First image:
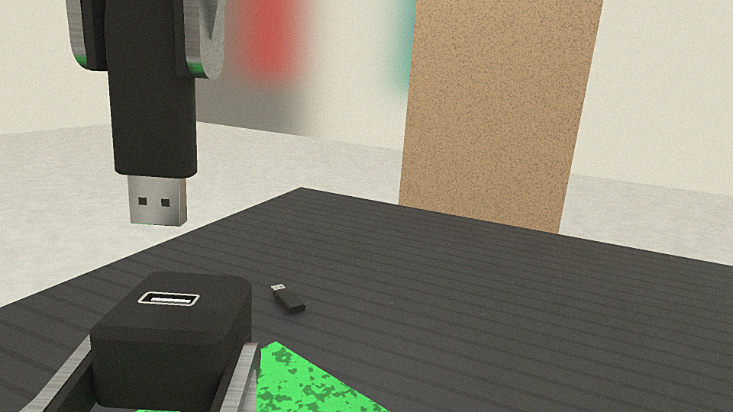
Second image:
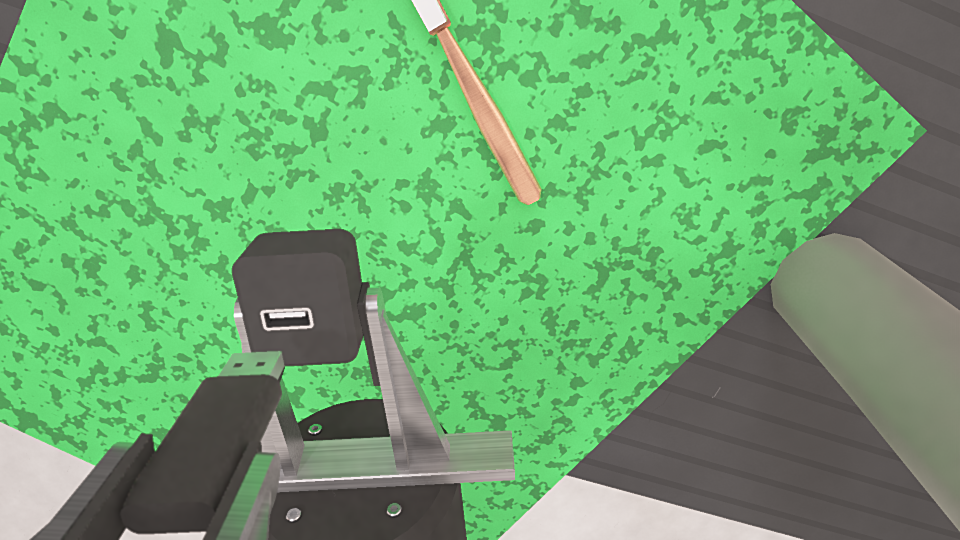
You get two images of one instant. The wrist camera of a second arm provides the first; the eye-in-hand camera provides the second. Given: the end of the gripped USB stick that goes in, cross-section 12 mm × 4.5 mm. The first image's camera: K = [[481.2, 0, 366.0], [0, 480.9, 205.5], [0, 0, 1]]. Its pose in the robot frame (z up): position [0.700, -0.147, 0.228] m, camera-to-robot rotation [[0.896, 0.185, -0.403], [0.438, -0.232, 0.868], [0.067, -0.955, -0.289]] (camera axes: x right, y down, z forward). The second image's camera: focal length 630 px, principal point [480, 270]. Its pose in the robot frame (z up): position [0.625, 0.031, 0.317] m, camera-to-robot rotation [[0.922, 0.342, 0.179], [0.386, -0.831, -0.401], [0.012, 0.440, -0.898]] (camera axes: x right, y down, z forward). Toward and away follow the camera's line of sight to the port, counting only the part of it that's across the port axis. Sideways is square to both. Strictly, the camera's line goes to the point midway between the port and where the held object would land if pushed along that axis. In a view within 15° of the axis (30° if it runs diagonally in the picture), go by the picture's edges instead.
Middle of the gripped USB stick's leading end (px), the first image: [159, 222]
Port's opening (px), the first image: [169, 298]
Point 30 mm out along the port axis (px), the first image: [164, 182]
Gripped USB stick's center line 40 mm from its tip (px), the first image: [150, 47]
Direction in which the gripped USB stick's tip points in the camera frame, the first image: [-0.07, 0.96, 0.27]
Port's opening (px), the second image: [287, 319]
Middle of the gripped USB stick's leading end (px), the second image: [258, 359]
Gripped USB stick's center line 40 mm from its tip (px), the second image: [192, 477]
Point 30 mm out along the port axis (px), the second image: [252, 383]
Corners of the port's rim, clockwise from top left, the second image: [263, 312], [308, 310], [310, 325], [266, 327]
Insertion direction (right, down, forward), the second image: [-0.01, -0.42, 0.91]
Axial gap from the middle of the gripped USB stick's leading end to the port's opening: 20 mm
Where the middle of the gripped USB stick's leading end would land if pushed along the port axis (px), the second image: [281, 319]
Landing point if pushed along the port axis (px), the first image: [163, 298]
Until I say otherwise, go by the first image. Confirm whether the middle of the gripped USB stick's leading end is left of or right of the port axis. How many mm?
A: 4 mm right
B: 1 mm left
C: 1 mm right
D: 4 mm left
B
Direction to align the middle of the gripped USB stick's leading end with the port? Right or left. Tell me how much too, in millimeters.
Right, 1 mm
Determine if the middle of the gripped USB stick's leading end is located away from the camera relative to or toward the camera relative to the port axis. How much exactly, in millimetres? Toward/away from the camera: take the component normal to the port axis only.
Away, 1 mm
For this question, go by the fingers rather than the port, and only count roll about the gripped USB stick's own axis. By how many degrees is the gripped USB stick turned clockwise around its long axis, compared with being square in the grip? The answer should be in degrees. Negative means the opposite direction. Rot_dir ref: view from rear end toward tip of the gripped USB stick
-9
